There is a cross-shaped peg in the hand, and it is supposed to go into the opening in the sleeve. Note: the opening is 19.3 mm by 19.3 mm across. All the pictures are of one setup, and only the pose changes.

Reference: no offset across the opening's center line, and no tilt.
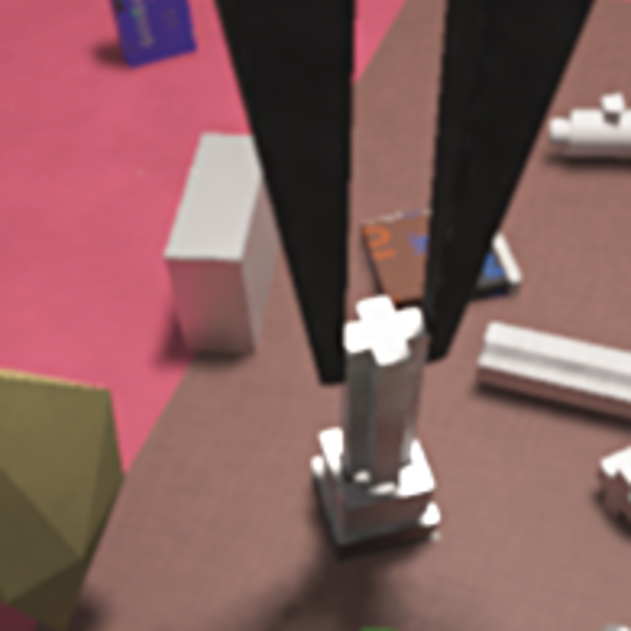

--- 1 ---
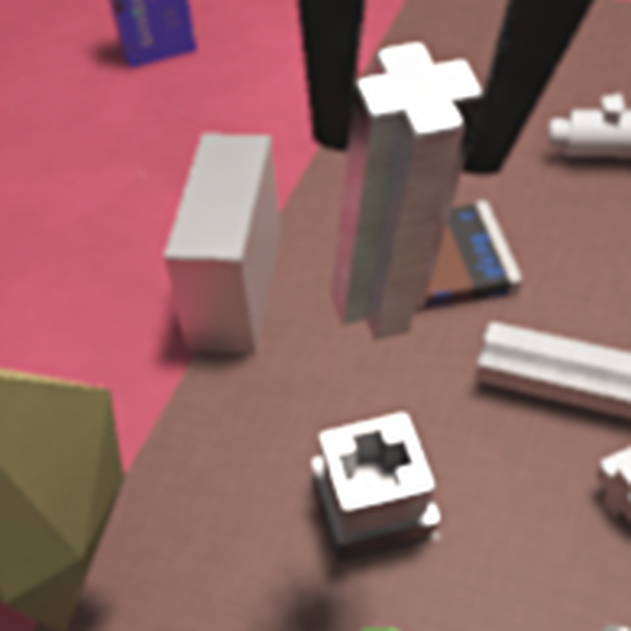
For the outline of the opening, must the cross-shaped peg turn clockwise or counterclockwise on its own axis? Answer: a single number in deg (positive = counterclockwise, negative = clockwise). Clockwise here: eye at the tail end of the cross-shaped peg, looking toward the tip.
-3

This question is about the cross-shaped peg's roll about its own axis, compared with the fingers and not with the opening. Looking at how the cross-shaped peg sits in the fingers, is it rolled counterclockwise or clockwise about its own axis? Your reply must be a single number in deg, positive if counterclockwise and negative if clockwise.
28

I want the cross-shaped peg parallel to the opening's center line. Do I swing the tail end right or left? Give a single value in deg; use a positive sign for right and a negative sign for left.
-6

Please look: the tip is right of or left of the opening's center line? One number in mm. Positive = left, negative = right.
2

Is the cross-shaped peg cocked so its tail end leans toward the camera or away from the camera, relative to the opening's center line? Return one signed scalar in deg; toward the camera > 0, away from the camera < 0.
4

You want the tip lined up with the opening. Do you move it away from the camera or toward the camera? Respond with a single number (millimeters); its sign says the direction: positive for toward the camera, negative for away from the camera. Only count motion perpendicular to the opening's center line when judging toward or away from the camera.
1
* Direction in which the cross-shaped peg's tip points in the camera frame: [-0.05, 0.39, 0.92]

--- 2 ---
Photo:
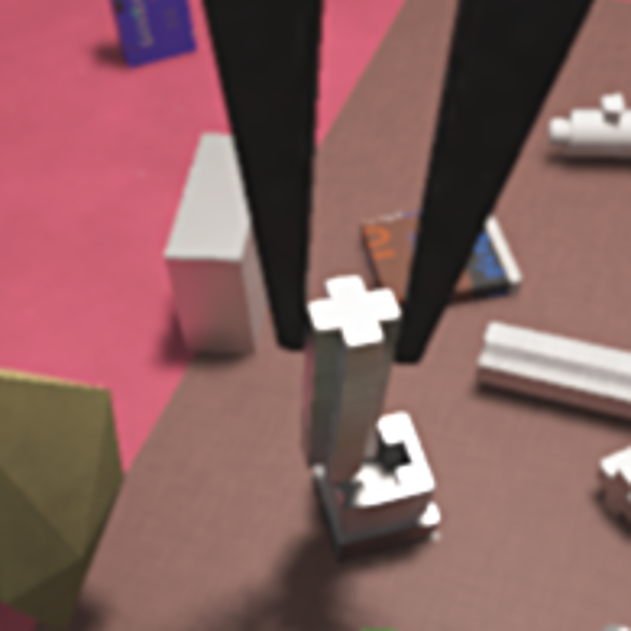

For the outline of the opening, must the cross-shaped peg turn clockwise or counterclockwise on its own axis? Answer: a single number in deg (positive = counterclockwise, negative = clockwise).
0

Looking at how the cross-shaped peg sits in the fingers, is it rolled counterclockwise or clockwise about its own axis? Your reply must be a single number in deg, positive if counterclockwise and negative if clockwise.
21

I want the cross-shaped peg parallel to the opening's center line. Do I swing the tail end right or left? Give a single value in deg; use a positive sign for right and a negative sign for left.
-4

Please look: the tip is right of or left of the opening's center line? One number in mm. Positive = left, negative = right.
10

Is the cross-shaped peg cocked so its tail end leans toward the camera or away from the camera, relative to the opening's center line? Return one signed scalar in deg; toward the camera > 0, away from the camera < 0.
-1

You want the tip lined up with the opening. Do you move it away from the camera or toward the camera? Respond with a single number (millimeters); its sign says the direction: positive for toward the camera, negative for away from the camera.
-4
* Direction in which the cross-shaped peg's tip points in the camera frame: [-0.03, 0.48, 0.88]

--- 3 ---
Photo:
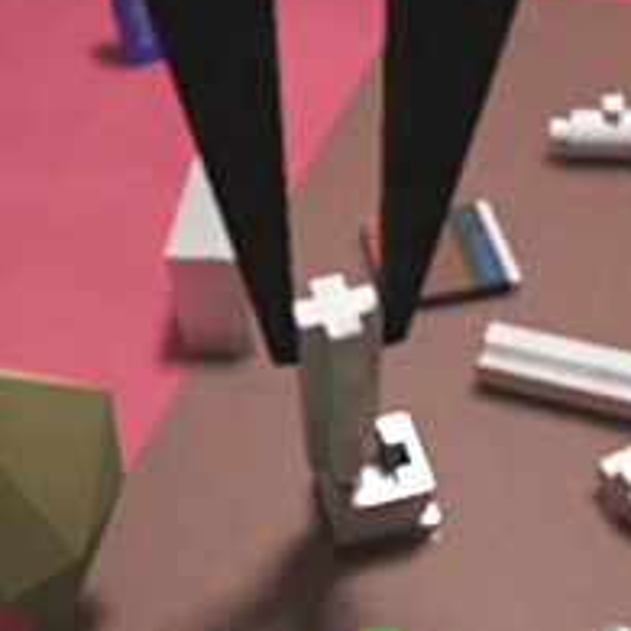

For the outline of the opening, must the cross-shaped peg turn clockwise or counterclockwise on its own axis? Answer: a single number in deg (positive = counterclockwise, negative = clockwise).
-1

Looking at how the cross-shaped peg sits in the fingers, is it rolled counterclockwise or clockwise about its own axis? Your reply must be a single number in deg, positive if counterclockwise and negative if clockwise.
3

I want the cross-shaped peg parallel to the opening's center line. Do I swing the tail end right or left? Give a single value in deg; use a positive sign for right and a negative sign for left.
1

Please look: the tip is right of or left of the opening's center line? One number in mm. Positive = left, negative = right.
10

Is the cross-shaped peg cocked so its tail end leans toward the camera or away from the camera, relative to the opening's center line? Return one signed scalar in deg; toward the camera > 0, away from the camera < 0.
-4

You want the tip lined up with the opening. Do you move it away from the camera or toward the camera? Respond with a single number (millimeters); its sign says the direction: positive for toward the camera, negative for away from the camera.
-3
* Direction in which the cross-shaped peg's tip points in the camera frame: [0.05, 0.52, 0.85]

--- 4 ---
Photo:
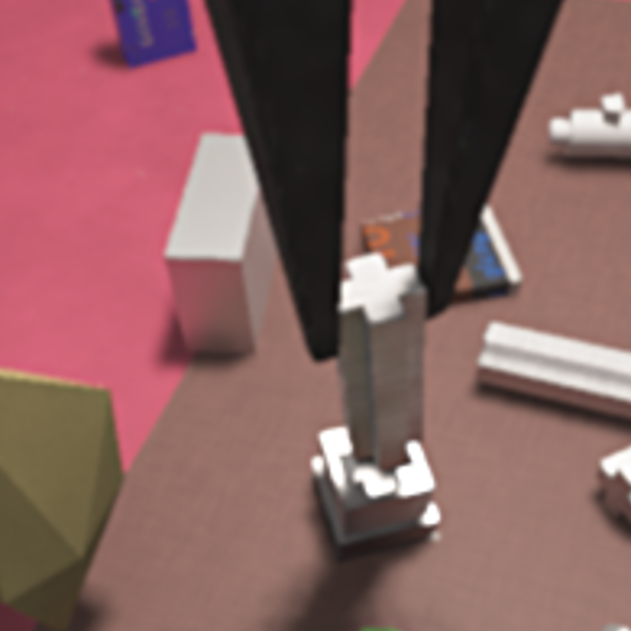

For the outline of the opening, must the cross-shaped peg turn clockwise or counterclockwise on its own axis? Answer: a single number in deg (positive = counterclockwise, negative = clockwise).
0

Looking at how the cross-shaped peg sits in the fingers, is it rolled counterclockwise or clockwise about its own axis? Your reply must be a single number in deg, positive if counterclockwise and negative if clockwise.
-11

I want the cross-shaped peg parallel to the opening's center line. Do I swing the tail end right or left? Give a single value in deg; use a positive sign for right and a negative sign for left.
4

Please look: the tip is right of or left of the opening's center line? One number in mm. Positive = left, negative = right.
-2

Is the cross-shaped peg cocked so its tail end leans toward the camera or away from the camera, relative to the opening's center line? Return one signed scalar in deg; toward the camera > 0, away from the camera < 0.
-1

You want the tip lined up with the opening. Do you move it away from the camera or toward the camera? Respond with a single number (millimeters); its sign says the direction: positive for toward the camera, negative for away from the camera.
-5
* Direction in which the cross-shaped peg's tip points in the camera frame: [0.11, 0.49, 0.87]
